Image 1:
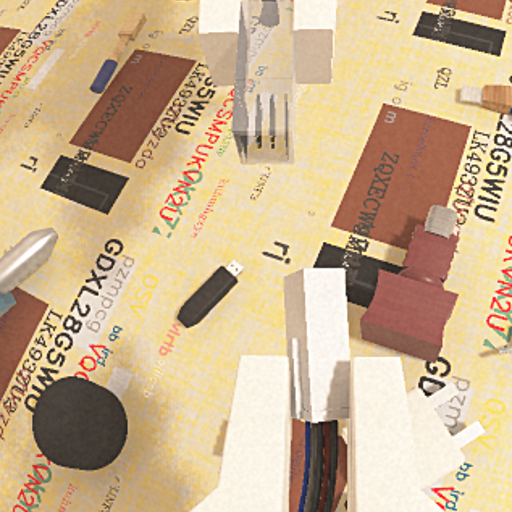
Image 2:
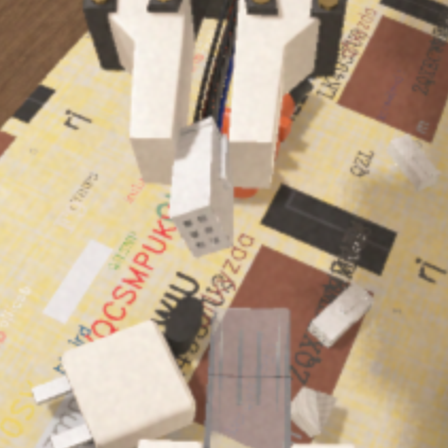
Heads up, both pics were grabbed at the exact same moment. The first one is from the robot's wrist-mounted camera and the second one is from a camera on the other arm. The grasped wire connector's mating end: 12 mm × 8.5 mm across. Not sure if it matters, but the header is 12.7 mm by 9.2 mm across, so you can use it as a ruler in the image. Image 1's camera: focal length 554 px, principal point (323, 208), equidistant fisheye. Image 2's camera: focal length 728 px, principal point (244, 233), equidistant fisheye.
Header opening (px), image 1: (264, 149)
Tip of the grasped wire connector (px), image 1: (312, 272)
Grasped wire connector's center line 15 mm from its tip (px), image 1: (316, 346)
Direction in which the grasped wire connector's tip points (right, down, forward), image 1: [-0.06, -0.97, 0.23]
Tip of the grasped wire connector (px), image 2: (201, 232)
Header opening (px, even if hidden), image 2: (250, 334)
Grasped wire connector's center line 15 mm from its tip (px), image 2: (203, 185)
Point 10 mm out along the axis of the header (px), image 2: (251, 287)
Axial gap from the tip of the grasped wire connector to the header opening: 0.0259 m
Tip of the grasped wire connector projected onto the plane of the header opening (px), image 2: (192, 344)
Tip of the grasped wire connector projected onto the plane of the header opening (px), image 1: (311, 155)

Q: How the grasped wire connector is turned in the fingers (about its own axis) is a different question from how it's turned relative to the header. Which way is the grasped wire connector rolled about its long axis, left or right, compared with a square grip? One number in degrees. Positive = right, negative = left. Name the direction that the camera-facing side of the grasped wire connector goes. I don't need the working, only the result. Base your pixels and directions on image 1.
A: 23

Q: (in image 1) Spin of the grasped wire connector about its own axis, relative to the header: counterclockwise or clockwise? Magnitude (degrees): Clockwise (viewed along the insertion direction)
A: 22 deg clockwise

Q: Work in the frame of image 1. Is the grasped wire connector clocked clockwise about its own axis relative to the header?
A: Yes

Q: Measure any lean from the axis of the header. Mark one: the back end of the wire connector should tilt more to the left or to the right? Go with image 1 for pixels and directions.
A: left

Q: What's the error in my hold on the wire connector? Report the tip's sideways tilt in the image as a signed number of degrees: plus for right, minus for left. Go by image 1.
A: -3°

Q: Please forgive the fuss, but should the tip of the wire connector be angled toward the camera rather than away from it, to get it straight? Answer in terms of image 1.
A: No

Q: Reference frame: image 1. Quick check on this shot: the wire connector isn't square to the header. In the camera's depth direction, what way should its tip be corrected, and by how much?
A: Away from the camera, 7°

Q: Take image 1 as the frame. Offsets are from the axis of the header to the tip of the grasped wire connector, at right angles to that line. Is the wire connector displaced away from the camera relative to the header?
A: Yes

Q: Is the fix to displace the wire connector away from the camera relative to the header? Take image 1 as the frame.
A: No

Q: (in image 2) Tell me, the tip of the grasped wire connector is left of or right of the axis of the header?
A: Left

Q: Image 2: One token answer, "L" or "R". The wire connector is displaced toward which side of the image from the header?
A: L
